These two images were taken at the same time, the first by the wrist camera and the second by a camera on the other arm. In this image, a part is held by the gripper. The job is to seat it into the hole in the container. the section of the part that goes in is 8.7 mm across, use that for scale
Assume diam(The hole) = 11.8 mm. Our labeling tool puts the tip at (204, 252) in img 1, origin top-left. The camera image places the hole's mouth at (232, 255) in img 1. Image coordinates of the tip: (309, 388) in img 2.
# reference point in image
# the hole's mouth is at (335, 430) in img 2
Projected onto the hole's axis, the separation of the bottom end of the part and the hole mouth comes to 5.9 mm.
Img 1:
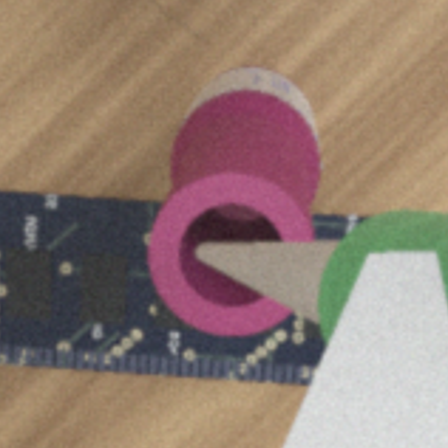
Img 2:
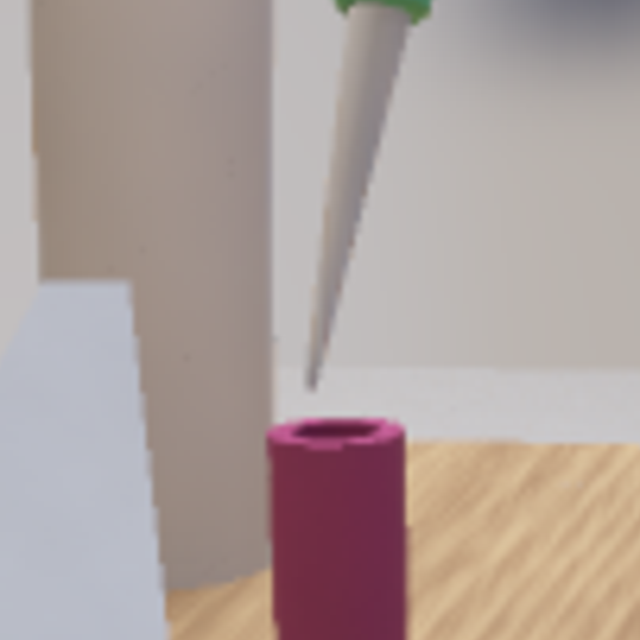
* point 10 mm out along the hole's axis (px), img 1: (228, 276)
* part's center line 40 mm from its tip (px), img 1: (340, 285)
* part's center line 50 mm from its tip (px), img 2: (377, 25)
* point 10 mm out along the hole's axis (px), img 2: (333, 357)
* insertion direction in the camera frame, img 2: [0.07, 0.97, 0.22]
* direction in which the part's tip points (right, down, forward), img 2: [-0.19, 0.98, -0.03]
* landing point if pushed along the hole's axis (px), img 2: (311, 431)
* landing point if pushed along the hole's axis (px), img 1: (206, 241)
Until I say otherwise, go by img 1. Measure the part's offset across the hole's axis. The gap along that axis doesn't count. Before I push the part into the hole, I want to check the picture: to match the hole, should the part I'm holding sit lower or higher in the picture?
lower
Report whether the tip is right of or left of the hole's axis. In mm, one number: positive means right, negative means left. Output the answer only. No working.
-2.8
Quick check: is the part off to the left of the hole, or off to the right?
It's off to the left.
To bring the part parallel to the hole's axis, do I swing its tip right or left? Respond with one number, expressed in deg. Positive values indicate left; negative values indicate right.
-19
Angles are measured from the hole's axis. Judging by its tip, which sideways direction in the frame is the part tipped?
Left
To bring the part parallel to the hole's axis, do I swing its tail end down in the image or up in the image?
down
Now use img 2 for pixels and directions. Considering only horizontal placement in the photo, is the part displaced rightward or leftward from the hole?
It's displaced leftward.
